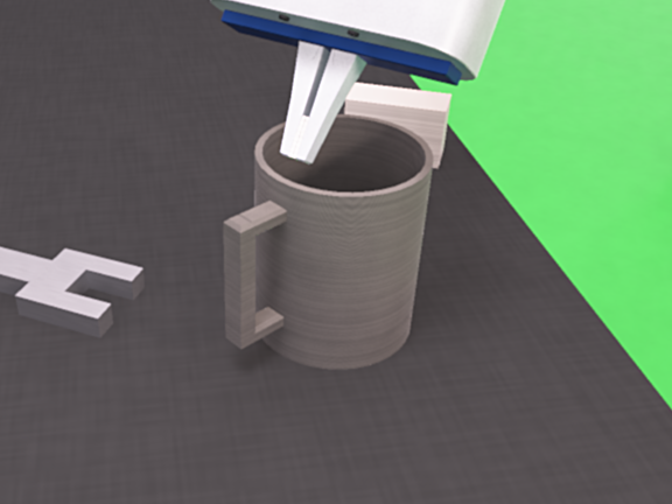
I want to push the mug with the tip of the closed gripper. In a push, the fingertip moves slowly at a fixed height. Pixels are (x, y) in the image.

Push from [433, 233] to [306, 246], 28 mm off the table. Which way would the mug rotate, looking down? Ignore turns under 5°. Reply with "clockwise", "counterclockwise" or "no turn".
counterclockwise
